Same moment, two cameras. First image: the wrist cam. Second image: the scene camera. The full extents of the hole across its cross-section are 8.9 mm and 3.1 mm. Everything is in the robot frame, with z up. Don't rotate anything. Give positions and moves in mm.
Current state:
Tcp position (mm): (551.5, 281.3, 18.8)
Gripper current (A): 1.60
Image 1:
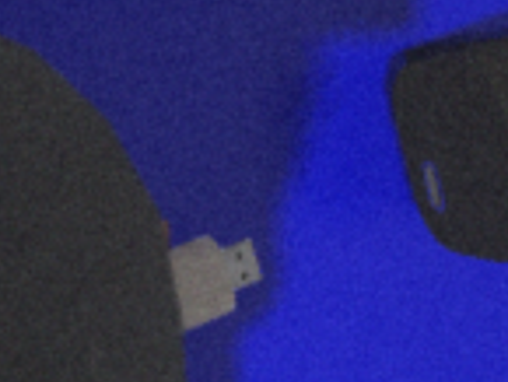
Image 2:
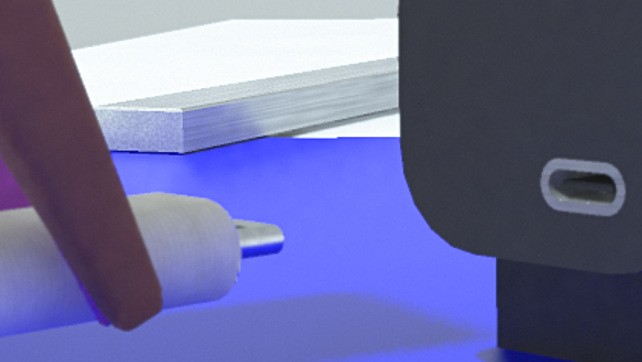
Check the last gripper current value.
1.60 A
